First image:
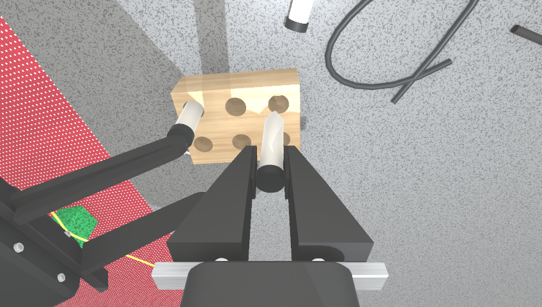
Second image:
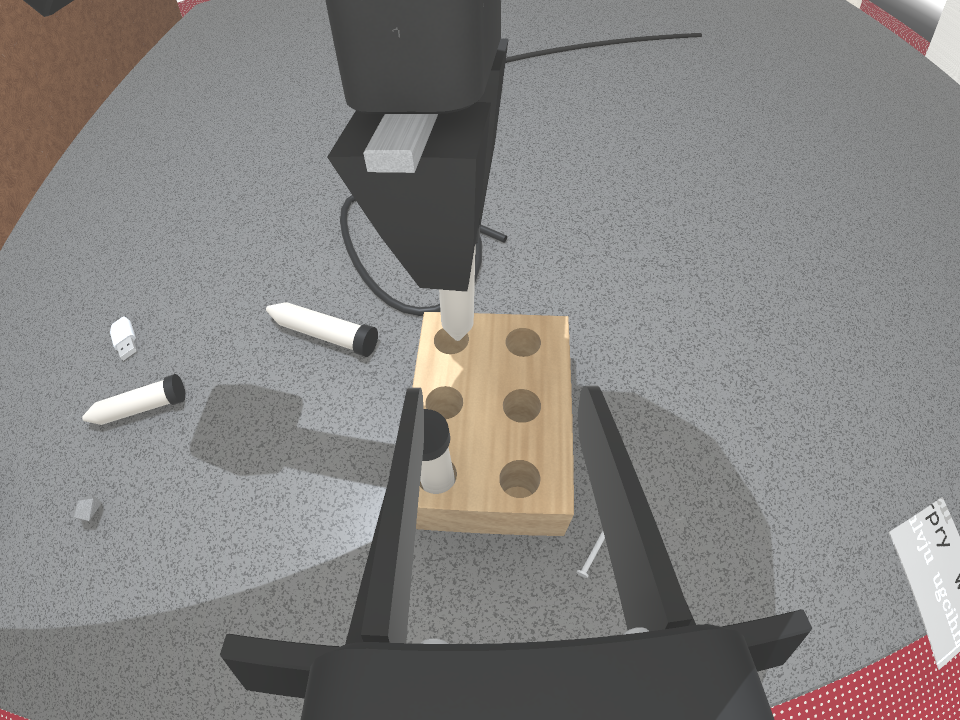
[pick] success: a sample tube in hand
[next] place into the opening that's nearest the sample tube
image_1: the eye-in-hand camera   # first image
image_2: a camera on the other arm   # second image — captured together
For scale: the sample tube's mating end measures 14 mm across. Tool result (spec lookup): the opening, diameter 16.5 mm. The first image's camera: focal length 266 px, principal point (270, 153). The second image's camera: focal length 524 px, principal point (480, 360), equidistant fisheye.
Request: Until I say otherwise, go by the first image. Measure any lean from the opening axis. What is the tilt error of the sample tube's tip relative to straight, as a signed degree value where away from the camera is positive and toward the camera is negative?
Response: -3°
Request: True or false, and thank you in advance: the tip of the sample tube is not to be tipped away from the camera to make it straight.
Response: False
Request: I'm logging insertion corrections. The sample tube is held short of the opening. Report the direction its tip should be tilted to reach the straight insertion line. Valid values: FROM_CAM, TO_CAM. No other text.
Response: FROM_CAM
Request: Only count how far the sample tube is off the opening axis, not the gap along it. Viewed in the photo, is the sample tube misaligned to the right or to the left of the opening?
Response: Left
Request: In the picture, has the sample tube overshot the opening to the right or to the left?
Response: It has overshot to the left.
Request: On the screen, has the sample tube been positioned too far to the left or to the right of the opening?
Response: It has been positioned too far to the left.
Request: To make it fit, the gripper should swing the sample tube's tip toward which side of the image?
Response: Left
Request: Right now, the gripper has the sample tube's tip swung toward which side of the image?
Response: Right
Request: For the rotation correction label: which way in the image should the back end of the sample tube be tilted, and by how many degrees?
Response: Right, 3°
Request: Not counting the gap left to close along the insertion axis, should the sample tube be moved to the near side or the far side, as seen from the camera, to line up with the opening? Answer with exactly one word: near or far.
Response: near
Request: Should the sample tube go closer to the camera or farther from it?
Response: Closer
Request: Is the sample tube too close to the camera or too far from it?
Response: Too far
